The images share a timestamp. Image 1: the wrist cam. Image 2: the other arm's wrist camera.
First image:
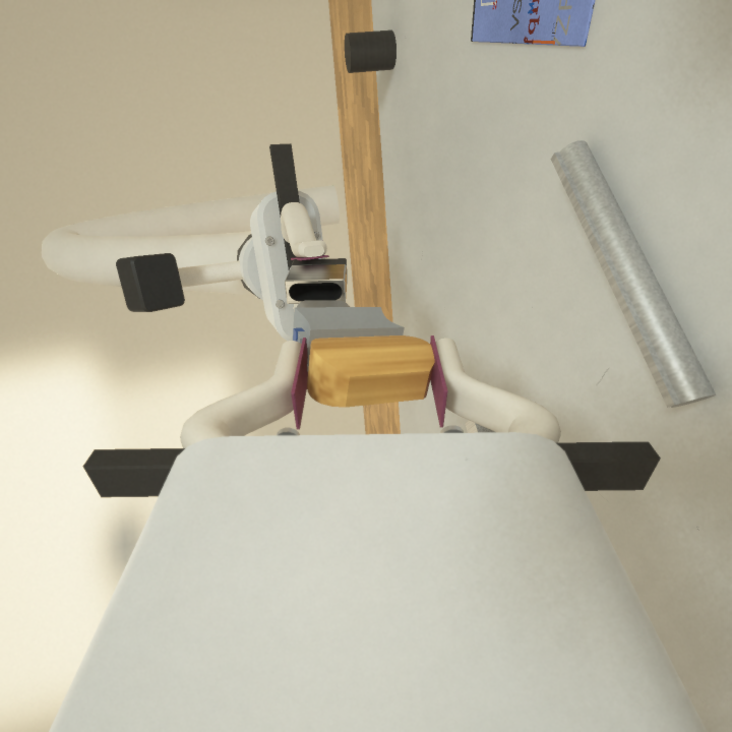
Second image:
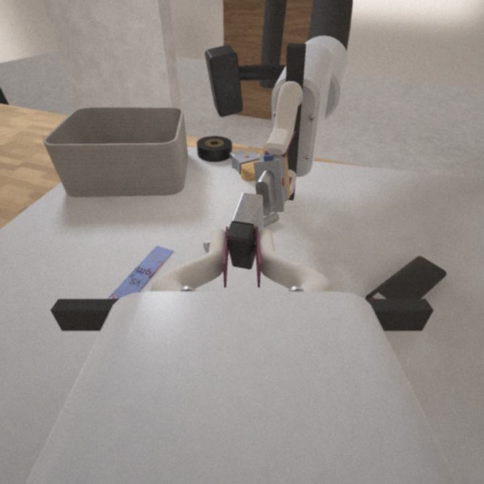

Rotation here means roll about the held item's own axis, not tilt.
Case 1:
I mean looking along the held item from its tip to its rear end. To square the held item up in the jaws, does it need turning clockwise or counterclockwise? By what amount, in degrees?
Clockwise, 9.8 degrees
